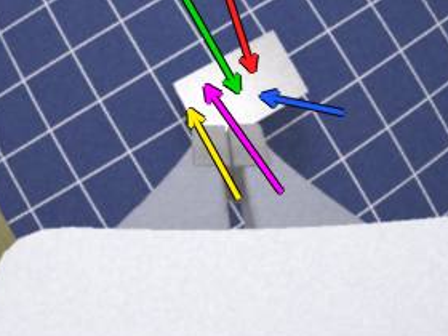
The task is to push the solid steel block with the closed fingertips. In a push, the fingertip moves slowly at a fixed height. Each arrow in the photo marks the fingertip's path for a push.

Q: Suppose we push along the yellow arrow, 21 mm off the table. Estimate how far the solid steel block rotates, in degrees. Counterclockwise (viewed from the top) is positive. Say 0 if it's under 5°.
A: -31

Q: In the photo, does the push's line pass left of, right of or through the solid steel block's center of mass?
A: Left of it

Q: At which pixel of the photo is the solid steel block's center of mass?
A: (239, 90)

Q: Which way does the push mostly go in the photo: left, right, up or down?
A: up
